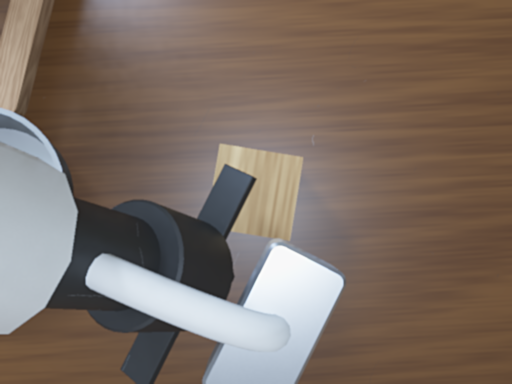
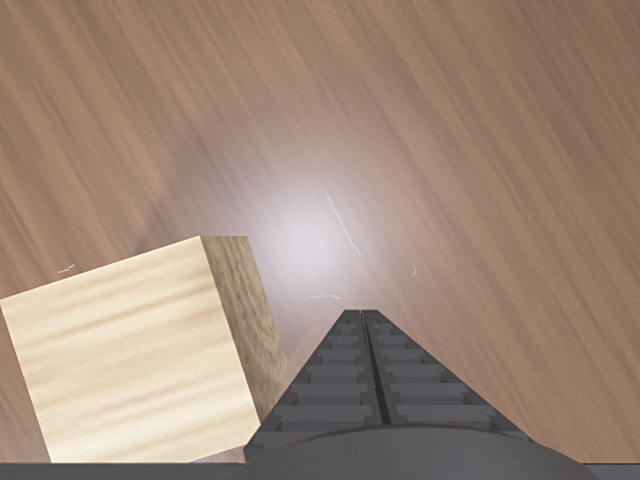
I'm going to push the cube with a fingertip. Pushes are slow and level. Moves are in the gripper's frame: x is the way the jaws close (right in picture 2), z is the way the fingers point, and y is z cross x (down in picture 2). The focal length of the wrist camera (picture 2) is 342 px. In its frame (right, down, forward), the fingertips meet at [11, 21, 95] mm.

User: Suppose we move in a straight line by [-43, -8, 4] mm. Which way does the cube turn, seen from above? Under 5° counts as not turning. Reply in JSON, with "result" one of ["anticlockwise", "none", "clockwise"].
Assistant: {"result": "anticlockwise"}

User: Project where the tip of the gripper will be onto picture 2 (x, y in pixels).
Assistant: [204, 285]

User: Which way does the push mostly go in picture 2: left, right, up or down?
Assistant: left

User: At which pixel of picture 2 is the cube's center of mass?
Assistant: [176, 337]
